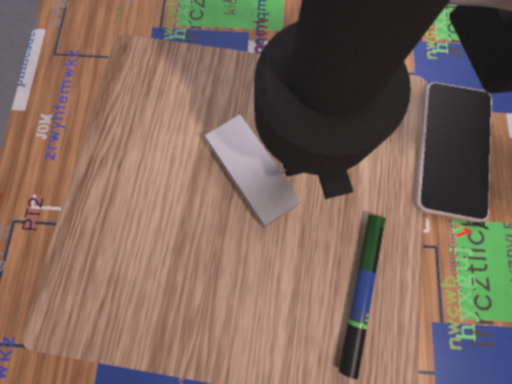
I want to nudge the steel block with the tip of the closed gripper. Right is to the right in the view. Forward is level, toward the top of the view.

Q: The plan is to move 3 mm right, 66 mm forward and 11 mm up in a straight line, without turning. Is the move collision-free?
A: Yes
